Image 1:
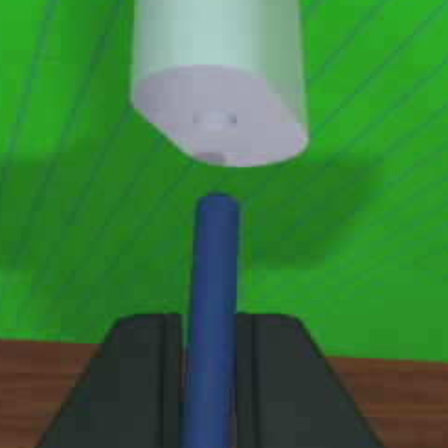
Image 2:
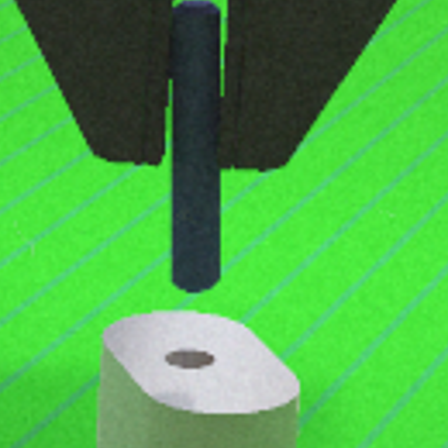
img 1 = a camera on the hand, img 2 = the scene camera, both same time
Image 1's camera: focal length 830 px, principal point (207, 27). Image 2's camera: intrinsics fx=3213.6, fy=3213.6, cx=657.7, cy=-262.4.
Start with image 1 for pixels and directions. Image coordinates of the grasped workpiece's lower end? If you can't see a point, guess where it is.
(217, 198)
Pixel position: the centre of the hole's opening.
(214, 121)
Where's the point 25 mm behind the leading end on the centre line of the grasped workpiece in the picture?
(207, 403)
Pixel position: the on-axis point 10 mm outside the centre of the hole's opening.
(215, 192)
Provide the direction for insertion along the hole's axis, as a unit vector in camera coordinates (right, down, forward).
[-0.01, -0.85, 0.52]
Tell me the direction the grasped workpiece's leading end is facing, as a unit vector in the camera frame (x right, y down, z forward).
[0.05, -0.81, 0.59]
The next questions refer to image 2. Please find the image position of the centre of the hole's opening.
(189, 359)
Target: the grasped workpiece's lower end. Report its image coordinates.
(195, 288)
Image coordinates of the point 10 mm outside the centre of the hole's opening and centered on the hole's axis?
(194, 278)
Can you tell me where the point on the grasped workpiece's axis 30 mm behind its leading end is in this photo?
(196, 33)
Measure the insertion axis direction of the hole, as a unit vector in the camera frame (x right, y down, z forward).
[-0.08, 0.98, 0.17]
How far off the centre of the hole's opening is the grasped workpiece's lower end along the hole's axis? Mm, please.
9.8 mm
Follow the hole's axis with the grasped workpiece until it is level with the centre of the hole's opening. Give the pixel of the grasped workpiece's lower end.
(190, 368)
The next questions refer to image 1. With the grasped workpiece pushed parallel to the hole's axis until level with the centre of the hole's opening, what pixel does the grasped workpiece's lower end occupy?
(217, 129)
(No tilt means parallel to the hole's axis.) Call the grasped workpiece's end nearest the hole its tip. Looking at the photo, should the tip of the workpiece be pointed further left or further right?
It should be pointed further left.
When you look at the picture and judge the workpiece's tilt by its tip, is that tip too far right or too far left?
The tip is too far right.
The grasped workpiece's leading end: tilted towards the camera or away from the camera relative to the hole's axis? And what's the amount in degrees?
away, 5 degrees
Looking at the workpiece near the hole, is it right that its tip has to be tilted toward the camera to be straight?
Yes
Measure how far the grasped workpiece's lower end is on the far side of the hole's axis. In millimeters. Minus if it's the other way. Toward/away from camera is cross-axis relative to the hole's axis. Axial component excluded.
+2.8
